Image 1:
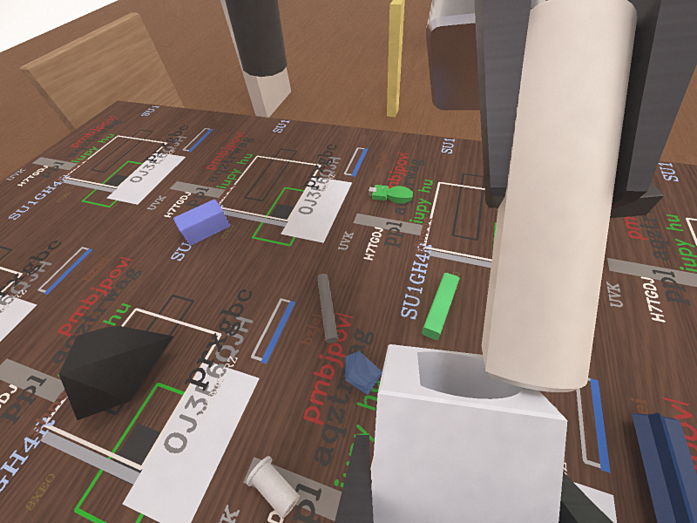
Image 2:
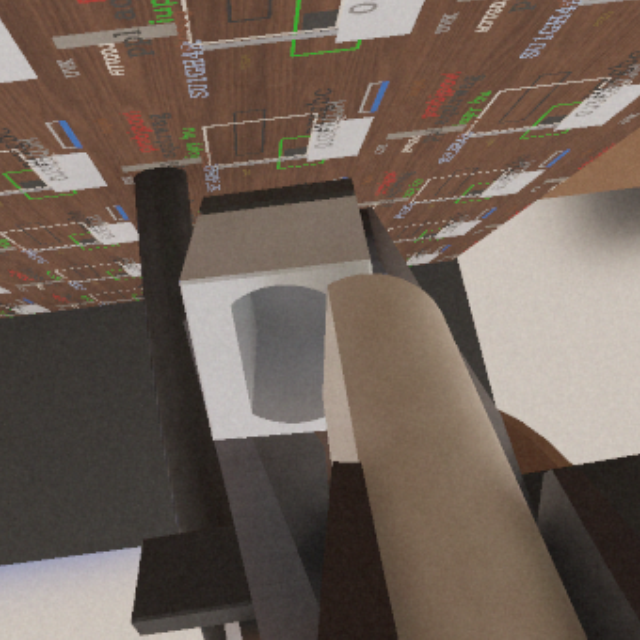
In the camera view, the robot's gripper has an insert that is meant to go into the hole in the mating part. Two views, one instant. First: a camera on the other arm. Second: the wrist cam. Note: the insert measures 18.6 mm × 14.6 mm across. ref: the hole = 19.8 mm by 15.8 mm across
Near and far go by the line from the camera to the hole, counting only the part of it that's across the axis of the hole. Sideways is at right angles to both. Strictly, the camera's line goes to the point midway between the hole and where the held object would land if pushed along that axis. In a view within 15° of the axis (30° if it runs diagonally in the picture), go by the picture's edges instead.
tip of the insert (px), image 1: (517, 369)
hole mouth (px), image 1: (455, 371)
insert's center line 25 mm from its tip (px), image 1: (536, 217)
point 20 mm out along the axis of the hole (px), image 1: (464, 250)
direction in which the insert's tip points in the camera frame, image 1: [-0.10, 0.99, 0.04]
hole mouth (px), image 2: (288, 355)
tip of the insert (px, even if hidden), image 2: (368, 338)
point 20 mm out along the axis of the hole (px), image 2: (288, 488)
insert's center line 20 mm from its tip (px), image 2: (401, 470)
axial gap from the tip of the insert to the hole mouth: 0.9 mm
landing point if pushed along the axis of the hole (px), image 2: (367, 334)
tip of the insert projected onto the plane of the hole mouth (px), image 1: (516, 374)
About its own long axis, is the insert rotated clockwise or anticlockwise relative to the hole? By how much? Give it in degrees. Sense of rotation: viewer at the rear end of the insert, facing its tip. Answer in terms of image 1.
10° clockwise
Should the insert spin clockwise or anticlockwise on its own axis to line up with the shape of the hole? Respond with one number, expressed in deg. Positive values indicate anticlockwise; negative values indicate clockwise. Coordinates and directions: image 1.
10
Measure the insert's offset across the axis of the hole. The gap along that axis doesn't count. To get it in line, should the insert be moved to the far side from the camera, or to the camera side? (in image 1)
To the camera side, 4.3 mm.
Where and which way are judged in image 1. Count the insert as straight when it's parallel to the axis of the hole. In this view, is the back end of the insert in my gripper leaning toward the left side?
No
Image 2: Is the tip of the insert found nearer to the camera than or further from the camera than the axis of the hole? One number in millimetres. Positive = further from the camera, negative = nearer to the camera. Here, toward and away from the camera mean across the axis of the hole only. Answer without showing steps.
-2.6
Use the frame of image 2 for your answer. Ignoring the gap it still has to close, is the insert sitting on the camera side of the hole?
Yes
